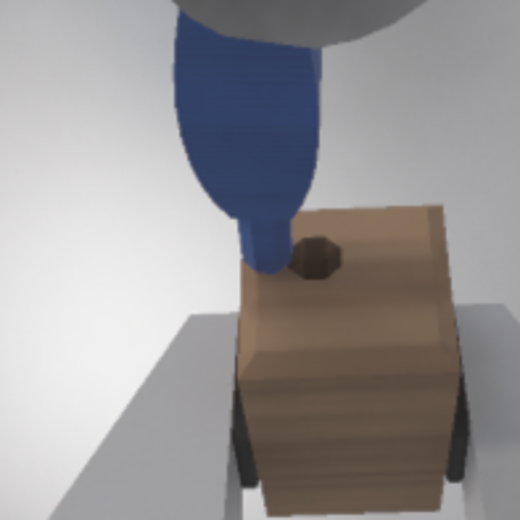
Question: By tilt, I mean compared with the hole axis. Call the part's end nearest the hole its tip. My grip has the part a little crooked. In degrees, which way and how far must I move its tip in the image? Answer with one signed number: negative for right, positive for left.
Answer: -2°
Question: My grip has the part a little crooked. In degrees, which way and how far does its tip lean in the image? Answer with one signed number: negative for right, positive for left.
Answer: 2°
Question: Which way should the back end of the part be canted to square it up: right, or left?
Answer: It should be canted left.
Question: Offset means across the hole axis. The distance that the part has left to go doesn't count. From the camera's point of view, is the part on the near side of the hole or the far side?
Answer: The far side.
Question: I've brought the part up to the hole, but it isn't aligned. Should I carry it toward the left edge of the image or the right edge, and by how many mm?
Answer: The right edge, 4.3 mm
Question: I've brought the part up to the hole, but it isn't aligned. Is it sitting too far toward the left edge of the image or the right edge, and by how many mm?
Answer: The left edge, 4.3 mm
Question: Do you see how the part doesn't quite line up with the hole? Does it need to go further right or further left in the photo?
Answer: It needs to go further right.
